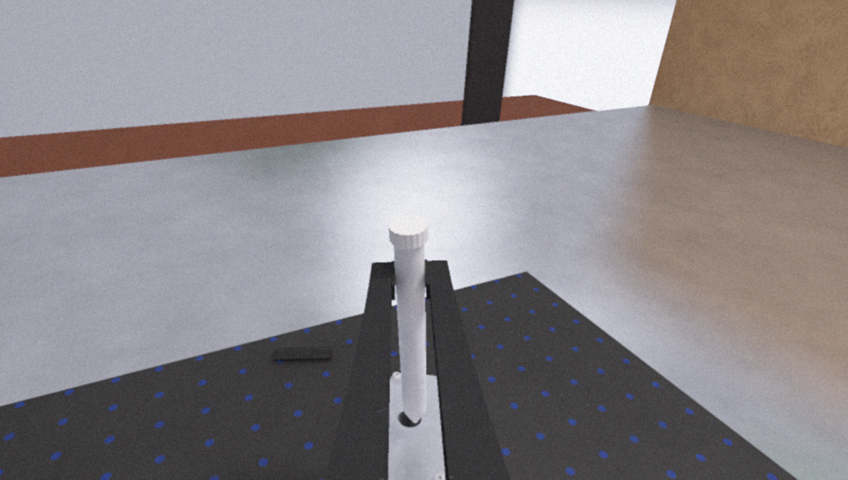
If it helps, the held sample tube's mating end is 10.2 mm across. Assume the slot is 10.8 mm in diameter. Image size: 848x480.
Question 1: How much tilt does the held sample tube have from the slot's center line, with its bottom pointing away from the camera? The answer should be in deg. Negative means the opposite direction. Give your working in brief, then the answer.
If it were straight, the held sample tube would be seen about 41° from end-on
It's seen about 35° from end-on
Its tail end leans 41 - 35 = 6° toward the camera, so its bottom points away from the camera
=> 6

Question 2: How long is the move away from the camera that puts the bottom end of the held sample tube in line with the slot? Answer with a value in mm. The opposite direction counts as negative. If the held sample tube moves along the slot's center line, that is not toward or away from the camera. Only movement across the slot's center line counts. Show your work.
Bottom at (415, 420), slot at (409, 417)
Gap along the axis ≈ 10.2 mm
Pushed straight in, it lands at (414, 435)
Its miss has a component of 18.3 px toward the camera
Scale that way ≈ 1.77 px/mm
Offset = 18.3 / 1.77 = 10.3 mm
=> 10.3

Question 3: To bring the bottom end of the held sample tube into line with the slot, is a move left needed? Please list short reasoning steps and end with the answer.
Bottom at (415, 420), slot at (409, 417)
Gap along the axis ≈ 10.2 mm
Pushed straight in, it lands at (414, 435)
Its miss has a component of 5.3 px right
Scale that way ≈ 2.15 px/mm
Offset = 5.3 / 2.15 = 2.5 mm
=> yes

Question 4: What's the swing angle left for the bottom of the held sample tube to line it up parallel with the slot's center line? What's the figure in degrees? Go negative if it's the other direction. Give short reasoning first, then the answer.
Bottom at (415, 420)
50 mm back along its center line: (412, 340)
If it were straight, that would be at (420, 331)
The difference has a component of 7.2 px left
At about 2.57 px/mm, that's 7.2 / 2.57 = 2.8 mm
Its tail end leans asin(2.8 / 50) = 3° that way, so its bottom points right
=> 3

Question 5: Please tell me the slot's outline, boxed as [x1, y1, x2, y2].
[398, 408, 421, 426]

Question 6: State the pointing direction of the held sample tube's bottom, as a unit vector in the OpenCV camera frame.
[0.02, 0.83, 0.56]

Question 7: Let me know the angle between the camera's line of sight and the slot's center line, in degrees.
41°

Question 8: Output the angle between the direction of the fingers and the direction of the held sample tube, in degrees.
86°

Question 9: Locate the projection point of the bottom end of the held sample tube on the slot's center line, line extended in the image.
(410, 401)
